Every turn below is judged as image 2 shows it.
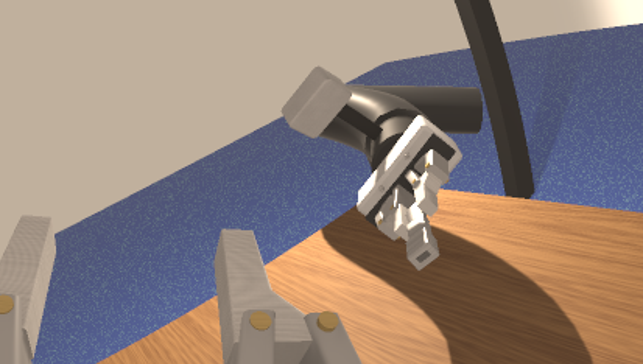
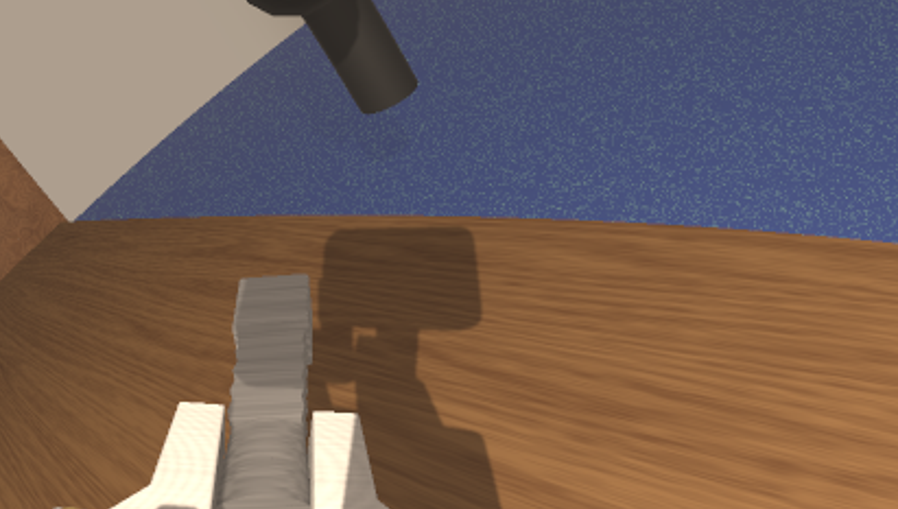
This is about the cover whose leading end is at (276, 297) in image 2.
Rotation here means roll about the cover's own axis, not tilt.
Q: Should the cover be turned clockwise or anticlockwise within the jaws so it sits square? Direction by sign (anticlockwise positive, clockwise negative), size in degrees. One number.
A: -10
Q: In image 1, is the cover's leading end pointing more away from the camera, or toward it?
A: Toward
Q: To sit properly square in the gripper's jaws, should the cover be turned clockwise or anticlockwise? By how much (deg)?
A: 10 degrees clockwise
